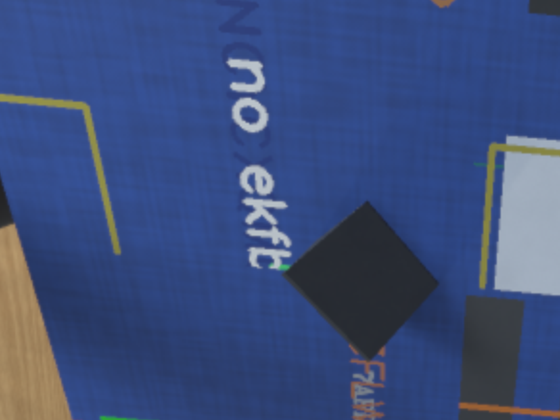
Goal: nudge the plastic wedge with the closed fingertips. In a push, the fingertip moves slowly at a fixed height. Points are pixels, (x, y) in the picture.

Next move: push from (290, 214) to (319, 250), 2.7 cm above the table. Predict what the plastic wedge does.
It slides along with almost no turn.
